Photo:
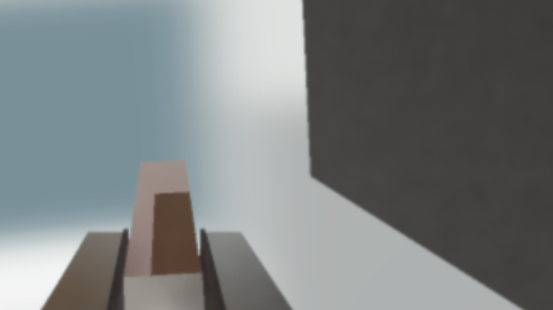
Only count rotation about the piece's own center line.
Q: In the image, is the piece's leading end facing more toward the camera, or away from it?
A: away

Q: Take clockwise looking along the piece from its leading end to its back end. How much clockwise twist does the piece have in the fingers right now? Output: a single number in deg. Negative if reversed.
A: 3

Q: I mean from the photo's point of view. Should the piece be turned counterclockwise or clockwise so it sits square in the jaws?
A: clockwise
